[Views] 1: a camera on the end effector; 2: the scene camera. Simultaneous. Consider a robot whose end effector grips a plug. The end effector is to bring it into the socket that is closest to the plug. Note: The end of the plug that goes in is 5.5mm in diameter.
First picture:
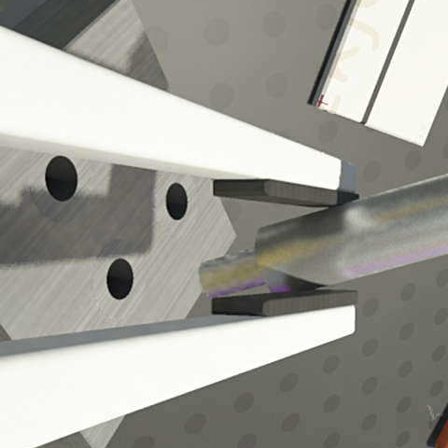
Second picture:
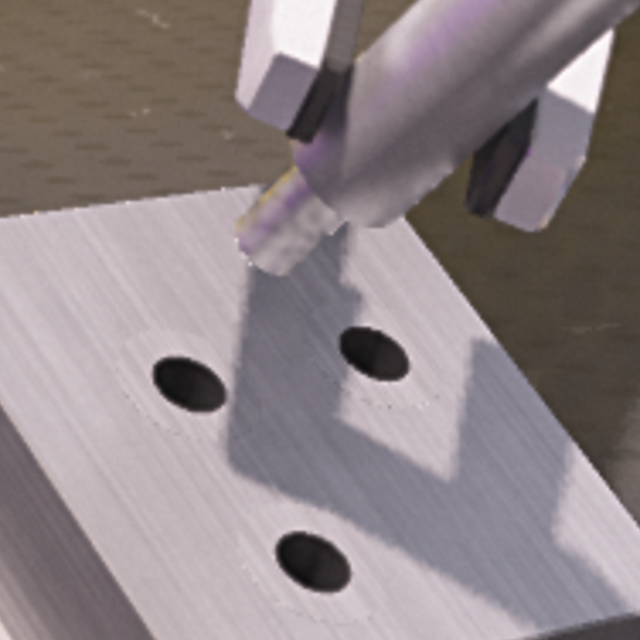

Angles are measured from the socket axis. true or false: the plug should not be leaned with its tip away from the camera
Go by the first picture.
false
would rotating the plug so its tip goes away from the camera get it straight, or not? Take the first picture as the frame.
yes
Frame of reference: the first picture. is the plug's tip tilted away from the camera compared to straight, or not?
no
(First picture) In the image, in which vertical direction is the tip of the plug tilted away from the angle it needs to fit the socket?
Down
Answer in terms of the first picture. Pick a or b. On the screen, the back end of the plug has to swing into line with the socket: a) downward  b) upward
a
